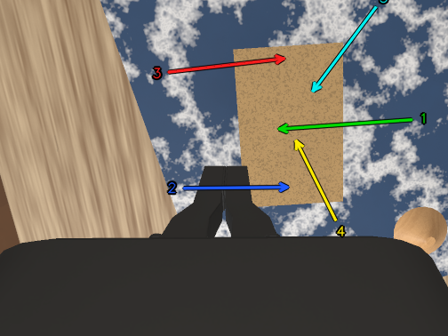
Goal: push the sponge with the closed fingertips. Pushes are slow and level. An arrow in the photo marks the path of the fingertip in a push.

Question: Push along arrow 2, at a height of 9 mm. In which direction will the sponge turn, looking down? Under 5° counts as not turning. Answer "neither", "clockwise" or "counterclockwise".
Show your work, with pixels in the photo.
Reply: The push goes from (184, 188) to (287, 187).
In the photo, it goes mostly right.
The center of mass is at (288, 126).
The push's line passes below the center of mass.
Pushing right, below the center of mass, turns it counterclockwise.
Answer: counterclockwise
